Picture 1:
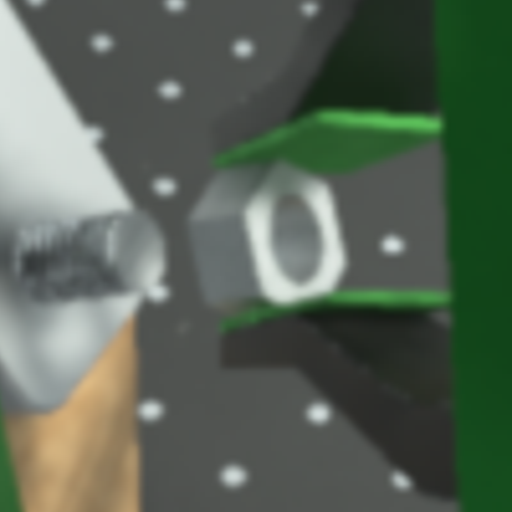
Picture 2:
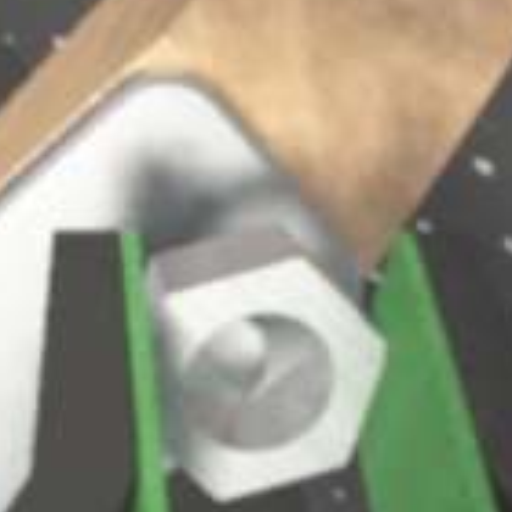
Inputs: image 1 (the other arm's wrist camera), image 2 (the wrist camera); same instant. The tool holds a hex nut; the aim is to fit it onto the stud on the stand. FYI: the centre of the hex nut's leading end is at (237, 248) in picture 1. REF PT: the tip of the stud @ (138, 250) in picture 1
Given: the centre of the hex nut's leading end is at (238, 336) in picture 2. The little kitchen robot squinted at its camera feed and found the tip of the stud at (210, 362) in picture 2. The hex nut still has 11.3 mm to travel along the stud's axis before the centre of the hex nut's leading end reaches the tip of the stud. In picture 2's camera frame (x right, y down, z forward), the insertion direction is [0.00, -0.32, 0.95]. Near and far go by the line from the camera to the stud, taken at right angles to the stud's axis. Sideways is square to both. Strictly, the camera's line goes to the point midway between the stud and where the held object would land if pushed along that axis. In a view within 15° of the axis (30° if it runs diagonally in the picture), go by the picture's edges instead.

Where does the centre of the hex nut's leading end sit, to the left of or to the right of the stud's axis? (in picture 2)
right
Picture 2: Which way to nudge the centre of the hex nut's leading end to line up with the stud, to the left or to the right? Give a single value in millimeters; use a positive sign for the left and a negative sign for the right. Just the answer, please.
+3.4
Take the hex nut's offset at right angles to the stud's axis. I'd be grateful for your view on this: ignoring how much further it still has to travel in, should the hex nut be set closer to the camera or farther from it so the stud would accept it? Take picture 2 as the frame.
farther
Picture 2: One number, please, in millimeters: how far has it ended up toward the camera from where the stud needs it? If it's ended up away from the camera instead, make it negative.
+6.6 mm
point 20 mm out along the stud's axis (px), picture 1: (253, 233)
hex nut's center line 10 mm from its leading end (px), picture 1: (295, 239)
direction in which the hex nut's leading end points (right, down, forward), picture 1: [-0.84, 0.09, 0.53]
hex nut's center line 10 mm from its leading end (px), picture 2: (259, 383)
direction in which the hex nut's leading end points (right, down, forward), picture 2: [0.00, -0.32, 0.95]
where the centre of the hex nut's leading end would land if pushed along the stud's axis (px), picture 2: (217, 292)
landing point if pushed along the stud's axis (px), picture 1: (174, 257)
